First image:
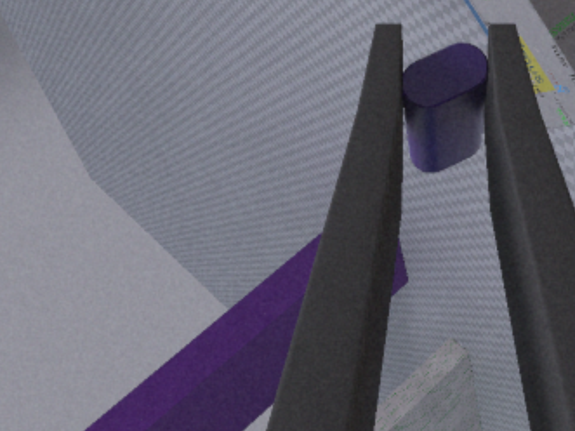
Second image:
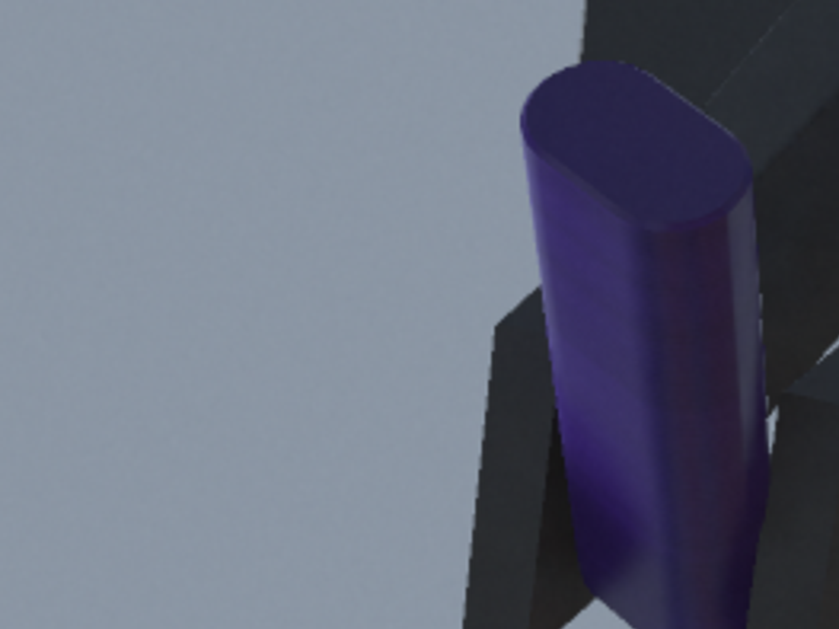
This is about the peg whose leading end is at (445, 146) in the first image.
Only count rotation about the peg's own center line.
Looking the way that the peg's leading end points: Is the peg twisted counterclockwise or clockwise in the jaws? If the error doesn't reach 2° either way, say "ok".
Counterclockwise

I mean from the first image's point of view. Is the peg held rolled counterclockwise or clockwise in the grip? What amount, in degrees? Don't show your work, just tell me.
Counterclockwise, 26°

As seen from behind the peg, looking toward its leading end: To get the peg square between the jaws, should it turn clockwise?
Yes

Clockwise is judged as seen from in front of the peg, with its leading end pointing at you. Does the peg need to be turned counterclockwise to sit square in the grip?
Yes
